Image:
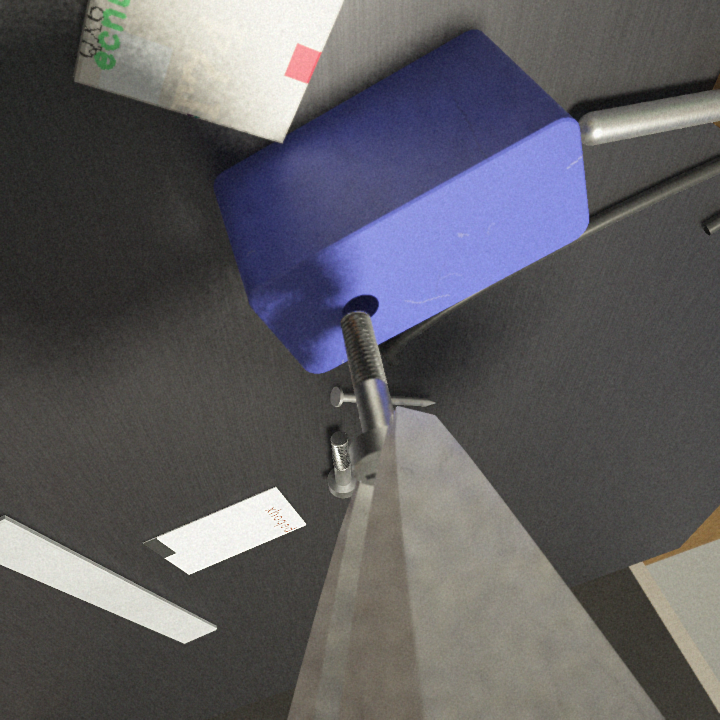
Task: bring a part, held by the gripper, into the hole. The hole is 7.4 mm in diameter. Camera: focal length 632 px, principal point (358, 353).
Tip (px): (355, 321)
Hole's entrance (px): (360, 308)
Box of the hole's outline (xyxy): [342, 294, 379, 323]
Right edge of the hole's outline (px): (378, 300)
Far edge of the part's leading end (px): (359, 330)
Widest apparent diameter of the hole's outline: 39 px
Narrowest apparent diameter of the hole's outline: 26 px
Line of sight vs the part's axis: 49°
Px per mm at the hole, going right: 5.3
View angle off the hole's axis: 49°
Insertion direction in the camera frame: [-0.32, -0.73, 0.61]
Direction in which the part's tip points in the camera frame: [-0.17, -0.76, 0.62]
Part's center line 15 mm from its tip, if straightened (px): (382, 381)
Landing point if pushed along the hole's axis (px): (352, 314)
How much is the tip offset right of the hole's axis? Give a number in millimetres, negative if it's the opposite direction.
-1.8
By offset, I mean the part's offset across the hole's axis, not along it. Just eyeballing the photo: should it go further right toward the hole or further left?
It should go further right.
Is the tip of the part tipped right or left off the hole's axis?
Right
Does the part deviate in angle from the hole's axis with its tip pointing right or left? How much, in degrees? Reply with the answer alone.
9° right
